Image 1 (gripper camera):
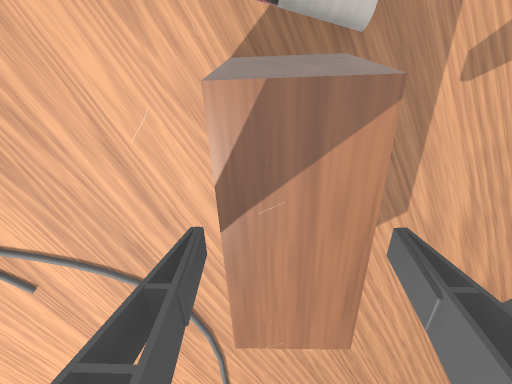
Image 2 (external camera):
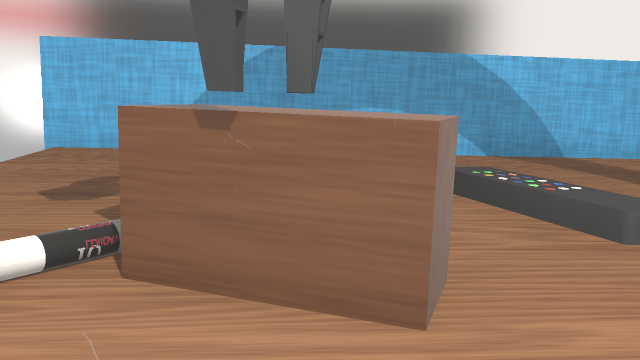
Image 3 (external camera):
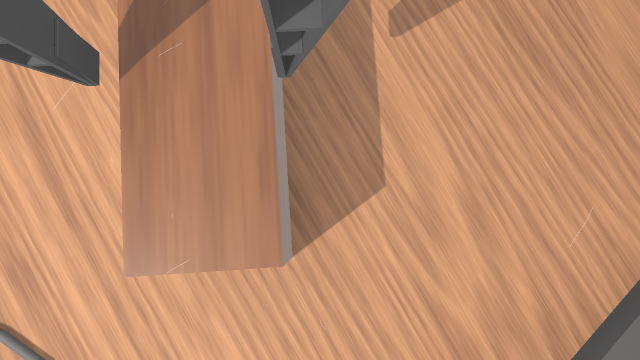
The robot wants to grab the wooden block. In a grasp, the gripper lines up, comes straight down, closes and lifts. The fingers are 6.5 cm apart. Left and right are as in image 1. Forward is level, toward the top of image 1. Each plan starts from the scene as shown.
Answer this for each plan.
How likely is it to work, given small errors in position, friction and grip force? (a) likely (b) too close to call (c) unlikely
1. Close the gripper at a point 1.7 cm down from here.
a
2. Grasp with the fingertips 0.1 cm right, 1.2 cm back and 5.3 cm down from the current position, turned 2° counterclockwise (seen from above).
a
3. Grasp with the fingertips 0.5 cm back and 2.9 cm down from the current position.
a
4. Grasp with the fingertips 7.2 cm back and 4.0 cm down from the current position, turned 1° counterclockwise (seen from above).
b
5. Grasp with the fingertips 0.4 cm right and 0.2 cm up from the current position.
c
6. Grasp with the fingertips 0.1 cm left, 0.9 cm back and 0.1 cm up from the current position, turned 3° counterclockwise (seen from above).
c
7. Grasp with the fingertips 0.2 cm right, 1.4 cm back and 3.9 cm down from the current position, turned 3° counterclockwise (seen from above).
a
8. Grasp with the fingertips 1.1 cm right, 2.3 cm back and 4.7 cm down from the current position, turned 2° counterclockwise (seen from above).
c
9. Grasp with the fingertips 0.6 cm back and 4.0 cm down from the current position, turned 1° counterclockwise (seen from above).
a
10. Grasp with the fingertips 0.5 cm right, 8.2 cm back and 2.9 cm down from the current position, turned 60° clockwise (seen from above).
c
